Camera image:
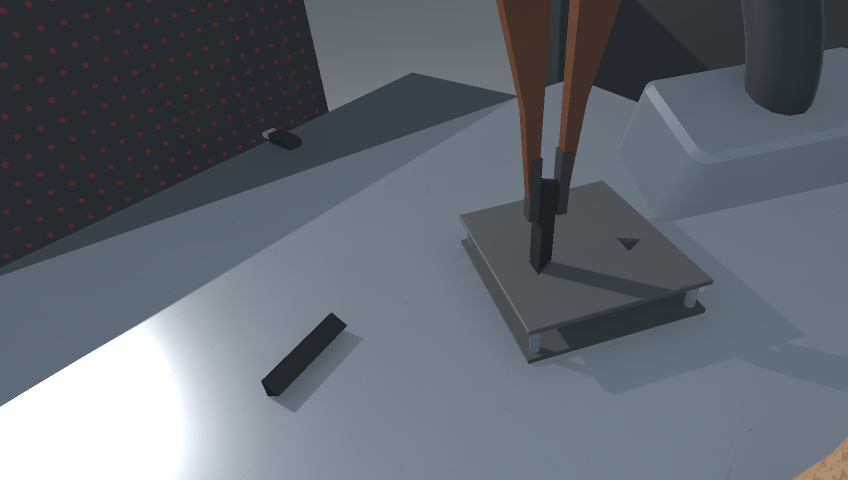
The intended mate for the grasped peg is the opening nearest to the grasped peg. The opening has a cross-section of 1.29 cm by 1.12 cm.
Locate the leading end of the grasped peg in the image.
x=539, y=263

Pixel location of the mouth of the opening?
x=539, y=265

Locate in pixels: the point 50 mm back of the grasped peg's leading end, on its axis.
x=545, y=184

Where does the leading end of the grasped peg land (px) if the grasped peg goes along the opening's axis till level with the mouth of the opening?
x=539, y=264

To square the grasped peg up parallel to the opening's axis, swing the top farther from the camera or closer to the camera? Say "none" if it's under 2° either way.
Farther

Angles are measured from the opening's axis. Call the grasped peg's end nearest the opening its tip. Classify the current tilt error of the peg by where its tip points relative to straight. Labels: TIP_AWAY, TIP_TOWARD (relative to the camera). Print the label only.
TIP_AWAY

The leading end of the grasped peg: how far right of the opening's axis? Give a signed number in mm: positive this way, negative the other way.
0
